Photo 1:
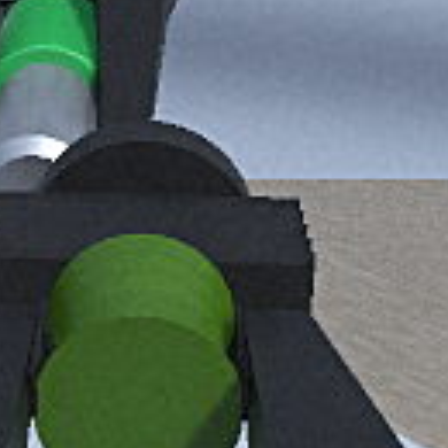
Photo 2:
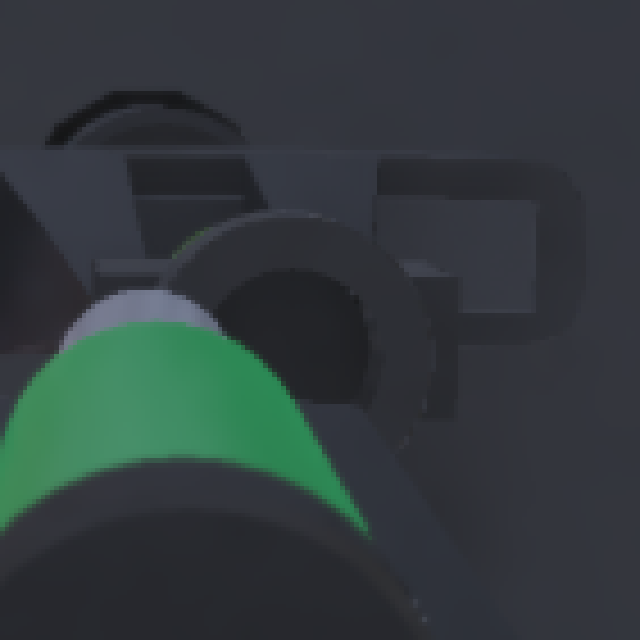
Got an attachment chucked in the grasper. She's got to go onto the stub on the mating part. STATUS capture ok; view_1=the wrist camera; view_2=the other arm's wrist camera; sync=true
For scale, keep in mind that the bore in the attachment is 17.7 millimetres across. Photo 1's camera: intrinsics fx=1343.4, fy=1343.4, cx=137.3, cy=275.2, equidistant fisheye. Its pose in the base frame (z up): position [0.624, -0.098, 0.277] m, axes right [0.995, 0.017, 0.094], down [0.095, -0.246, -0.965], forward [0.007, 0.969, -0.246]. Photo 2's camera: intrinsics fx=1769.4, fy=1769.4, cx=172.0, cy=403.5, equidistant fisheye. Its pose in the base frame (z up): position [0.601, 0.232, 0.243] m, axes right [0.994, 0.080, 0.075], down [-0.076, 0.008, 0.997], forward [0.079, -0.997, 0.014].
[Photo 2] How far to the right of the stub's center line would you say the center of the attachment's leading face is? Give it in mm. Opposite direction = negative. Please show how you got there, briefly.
Leading end at x=291, y=361, stub at x=145, y=377
Gap along the axis ≈ 7.8 mm
Pushed straight on, it lands at x=299, y=374
Its miss has a component of 154.6 px to the right
Scale that way ≈ 11.02 px/mm
Offset = 154.6 / 11.02 = 14.0 mm
Answer: 14.0

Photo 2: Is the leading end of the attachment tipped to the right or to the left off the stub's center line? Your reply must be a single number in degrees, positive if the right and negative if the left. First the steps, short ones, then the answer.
Leading end at x=291, y=361
30 mm back along its center line: x=254, y=321
If it were straight, that would be at x=265, y=321
The difference has a component of 10.4 px to the left
At about 8.91 px/mm, that's 10.4 / 8.91 = 1.2 mm
Its tail end leans asin(1.2 / 30) = 2° that way, so its leading end points to the right
Answer: 2
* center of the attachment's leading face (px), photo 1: x=142, y=225
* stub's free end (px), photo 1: x=33, y=200
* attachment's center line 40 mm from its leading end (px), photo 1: x=139, y=377
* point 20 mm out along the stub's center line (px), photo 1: x=25, y=261
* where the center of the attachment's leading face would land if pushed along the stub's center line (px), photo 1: x=140, y=203

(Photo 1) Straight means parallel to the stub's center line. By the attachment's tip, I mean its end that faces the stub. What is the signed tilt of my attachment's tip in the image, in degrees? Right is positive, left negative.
2°

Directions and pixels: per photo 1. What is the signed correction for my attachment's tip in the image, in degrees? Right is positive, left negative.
-2°
